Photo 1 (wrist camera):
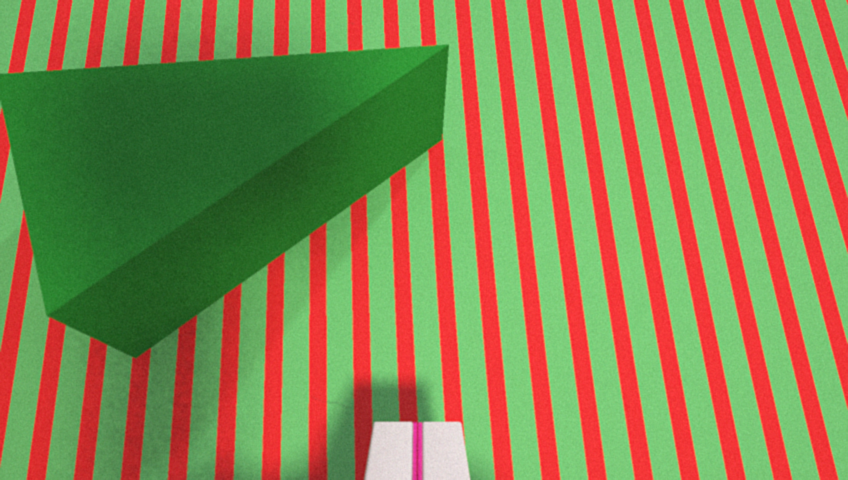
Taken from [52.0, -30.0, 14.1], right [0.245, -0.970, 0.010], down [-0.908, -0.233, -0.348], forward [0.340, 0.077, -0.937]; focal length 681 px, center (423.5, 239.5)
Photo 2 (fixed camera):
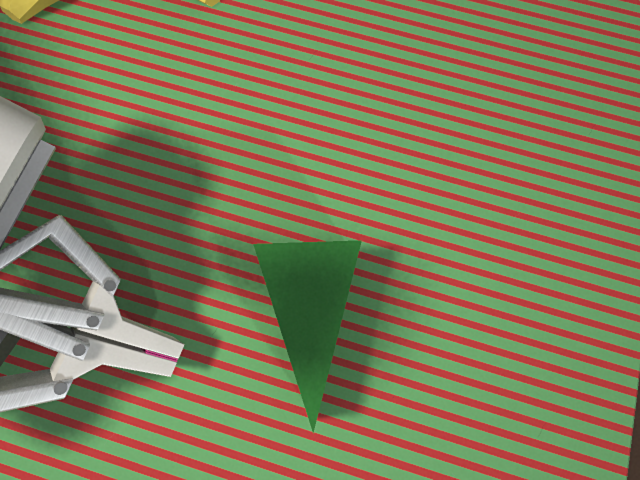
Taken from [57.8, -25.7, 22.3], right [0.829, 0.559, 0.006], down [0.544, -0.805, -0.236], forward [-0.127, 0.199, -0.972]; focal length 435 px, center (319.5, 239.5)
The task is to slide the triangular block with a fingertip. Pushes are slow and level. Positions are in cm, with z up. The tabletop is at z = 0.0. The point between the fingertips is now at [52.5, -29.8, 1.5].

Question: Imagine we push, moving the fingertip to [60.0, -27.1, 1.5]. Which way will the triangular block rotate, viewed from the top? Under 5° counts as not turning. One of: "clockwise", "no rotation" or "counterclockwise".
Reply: counterclockwise

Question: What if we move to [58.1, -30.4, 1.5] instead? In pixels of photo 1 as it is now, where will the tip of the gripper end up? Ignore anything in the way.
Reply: [514, 186]

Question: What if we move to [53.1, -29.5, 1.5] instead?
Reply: [408, 419]
